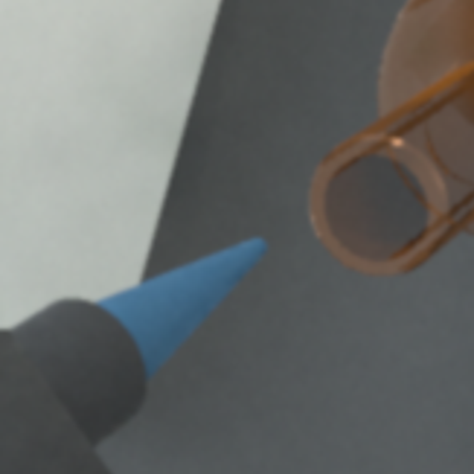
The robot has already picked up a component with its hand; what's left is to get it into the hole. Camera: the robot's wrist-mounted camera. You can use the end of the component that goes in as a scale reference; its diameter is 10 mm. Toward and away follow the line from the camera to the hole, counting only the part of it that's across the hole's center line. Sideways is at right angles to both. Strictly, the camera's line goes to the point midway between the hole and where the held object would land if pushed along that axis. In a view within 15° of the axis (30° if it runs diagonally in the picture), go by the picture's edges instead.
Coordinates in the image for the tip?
x=258, y=247
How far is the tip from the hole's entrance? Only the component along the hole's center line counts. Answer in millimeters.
12.2 mm
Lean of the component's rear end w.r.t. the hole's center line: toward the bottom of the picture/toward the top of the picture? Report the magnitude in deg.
0°
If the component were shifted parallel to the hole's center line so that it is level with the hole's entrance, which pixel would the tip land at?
x=313, y=208
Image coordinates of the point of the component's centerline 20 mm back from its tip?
x=155, y=317
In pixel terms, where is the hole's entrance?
x=374, y=209
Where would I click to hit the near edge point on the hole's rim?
x=418, y=178
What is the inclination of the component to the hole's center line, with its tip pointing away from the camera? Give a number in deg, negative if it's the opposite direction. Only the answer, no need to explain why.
1
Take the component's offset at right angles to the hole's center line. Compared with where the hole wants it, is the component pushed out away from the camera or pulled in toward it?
Pushed out
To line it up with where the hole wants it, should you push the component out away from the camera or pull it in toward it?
Pull in
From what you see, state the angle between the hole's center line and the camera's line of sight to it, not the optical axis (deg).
31
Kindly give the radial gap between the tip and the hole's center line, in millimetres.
7.3
